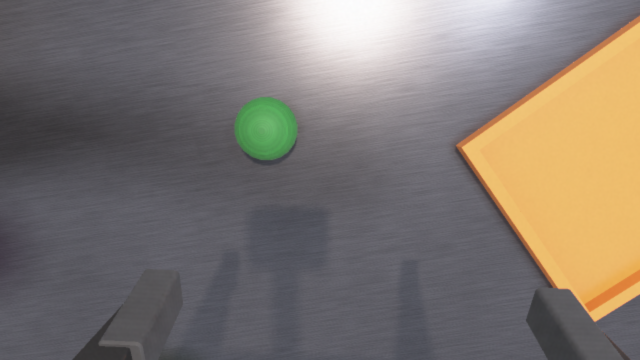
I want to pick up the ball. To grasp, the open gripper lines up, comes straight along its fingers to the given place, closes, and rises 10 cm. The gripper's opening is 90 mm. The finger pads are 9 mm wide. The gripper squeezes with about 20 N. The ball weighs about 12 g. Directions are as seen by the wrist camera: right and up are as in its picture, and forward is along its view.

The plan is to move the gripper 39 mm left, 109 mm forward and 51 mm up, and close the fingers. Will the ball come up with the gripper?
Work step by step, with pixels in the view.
Open fingertips: (174, 134) and (350, 142)
Their height above the table: 30 mm
Way in: clear.
The fingers overlap it by 3 mm from their tips.
They meet a corner or a slope.
That's too steep for friction to hold.
Answer: No

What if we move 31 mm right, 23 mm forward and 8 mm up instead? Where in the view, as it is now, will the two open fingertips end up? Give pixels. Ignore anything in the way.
(304, 244) and (592, 258)

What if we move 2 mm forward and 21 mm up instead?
(184, 205) and (526, 220)

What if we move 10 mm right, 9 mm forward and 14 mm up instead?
(228, 231) and (549, 246)

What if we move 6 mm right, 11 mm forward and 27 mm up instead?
(214, 184) and (531, 198)

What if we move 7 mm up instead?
(182, 262) and (529, 279)

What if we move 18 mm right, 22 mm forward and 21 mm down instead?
(264, 337) and (555, 351)
